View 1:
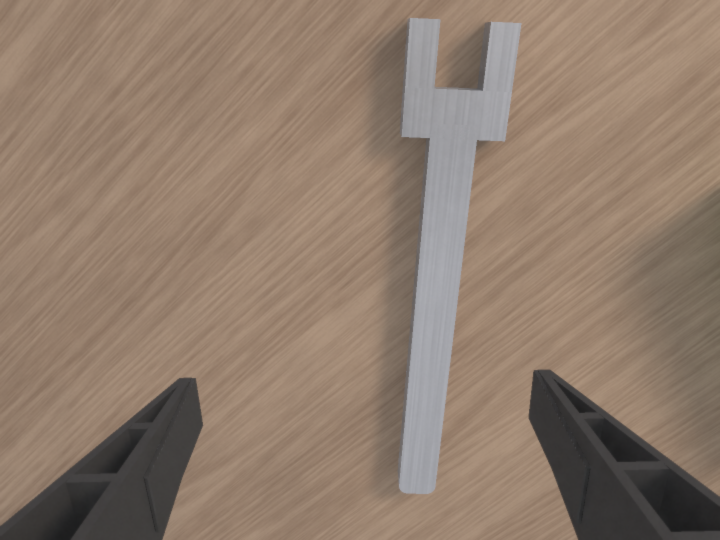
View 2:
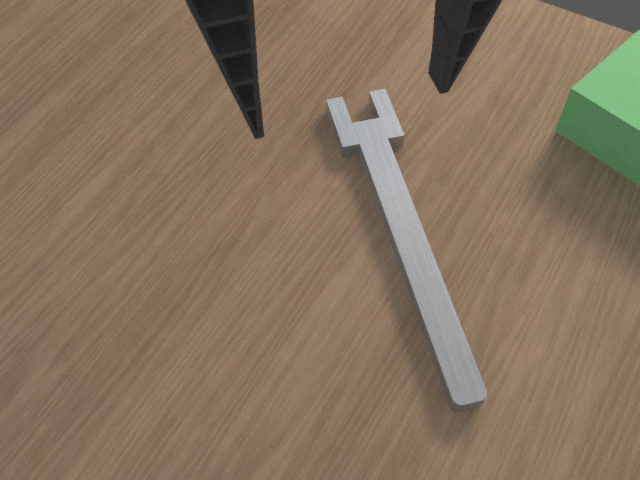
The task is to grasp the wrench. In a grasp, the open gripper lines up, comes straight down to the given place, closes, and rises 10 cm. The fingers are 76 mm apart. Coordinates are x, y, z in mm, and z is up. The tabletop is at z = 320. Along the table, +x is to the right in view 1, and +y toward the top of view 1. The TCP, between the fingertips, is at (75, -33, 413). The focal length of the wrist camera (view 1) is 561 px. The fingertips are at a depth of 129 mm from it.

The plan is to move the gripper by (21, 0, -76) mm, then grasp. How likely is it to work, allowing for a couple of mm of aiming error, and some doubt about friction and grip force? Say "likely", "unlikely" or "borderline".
unlikely
